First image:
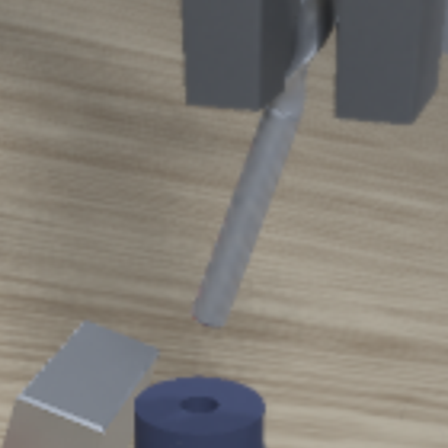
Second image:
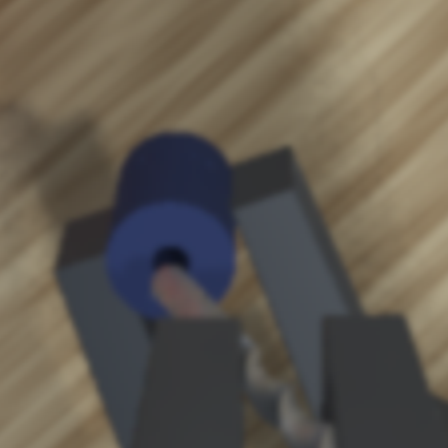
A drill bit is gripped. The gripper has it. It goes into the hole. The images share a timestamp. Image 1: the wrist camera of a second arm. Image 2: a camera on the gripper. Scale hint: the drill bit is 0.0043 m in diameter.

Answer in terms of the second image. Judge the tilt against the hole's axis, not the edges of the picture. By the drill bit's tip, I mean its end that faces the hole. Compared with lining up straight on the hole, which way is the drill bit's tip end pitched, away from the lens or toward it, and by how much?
Away from the lens, 10°
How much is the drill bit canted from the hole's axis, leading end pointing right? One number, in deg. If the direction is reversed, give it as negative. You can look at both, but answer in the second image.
-16
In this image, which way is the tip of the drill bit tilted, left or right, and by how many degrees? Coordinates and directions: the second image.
Left, 16 degrees
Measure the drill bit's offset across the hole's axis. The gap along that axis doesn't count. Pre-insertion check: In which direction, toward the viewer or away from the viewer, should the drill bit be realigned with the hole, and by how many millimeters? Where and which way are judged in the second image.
Away from the viewer, 2 mm
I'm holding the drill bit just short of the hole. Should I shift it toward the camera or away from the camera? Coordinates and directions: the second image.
I should shift it away from the camera.
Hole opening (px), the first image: (199, 404)
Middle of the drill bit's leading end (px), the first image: (207, 321)
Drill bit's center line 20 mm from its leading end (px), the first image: (265, 160)
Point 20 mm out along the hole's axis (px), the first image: (201, 242)
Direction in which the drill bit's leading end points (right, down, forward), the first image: [-0.31, 0.91, 0.26]
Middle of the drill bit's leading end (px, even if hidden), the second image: (169, 283)
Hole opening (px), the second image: (171, 262)
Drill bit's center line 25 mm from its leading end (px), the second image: (234, 354)
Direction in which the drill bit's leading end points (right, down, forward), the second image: [-0.30, -0.13, 0.94]
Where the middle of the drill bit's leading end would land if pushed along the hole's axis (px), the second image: (171, 247)
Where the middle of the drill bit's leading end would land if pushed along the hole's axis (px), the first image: (206, 397)
